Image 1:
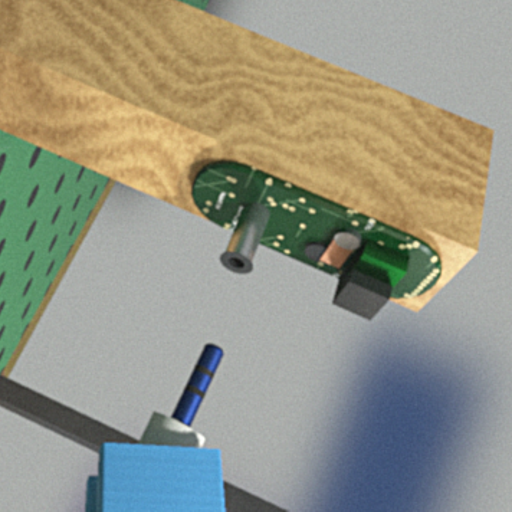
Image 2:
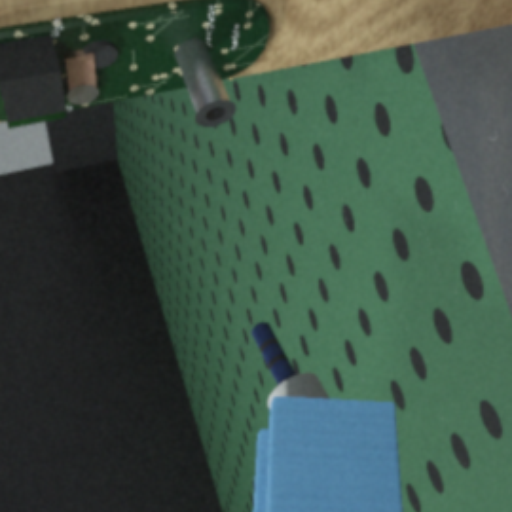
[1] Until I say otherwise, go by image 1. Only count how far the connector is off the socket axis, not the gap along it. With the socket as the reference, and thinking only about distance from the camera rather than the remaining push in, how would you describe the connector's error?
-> Closer to the camera than the target
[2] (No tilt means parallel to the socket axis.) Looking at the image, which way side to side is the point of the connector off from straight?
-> Right
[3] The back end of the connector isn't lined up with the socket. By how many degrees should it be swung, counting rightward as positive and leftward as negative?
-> +4°
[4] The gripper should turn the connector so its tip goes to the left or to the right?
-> So the tip goes to the left.
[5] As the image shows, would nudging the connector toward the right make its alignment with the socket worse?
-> Yes
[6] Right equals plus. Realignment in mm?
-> -2 mm
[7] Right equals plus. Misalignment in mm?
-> 2 mm
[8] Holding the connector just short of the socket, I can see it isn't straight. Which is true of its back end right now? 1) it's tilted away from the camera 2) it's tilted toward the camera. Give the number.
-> 1
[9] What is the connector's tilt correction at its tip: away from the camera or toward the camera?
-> The tip needs 16° away from the camera.
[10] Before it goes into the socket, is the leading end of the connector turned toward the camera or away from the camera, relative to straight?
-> toward
